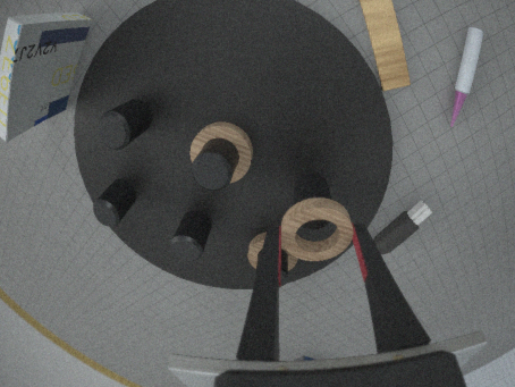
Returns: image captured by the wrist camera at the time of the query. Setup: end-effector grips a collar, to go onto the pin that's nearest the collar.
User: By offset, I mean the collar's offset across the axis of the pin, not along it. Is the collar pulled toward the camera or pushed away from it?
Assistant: pushed
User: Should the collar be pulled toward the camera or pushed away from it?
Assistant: pulled
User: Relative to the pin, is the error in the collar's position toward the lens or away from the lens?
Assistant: Away from the lens
